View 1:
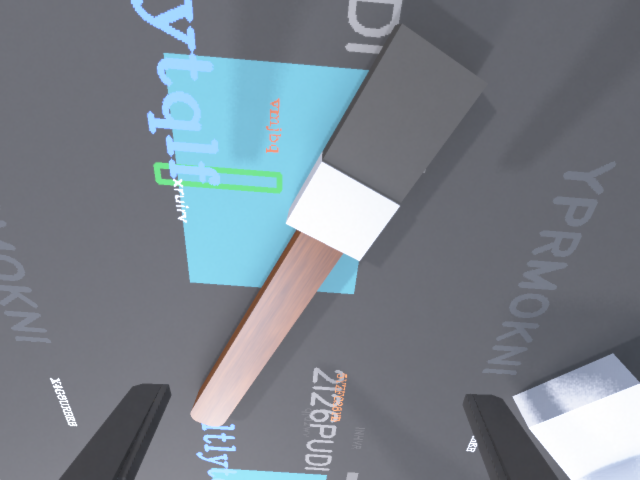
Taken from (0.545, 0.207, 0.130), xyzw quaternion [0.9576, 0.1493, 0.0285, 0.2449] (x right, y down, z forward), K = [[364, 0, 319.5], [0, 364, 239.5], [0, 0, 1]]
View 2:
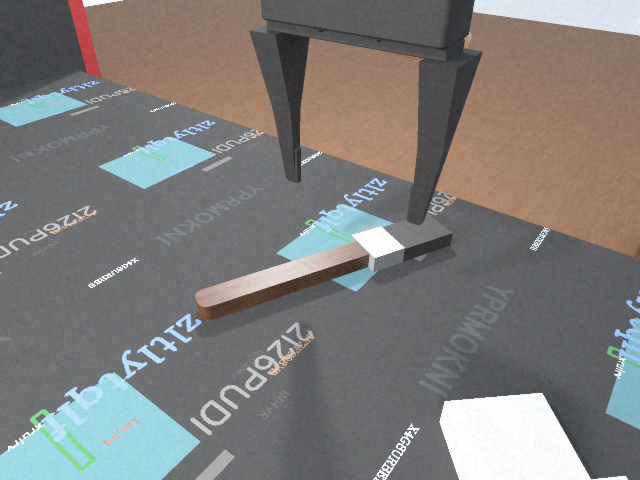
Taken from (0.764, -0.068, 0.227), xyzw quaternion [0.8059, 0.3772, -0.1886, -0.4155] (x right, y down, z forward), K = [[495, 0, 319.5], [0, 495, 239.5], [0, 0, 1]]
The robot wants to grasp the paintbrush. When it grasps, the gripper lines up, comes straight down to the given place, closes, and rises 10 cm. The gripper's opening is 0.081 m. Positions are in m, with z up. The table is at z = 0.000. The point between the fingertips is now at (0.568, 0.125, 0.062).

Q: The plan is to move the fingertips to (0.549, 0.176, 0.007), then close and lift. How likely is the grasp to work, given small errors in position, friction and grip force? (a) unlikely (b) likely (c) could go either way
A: c
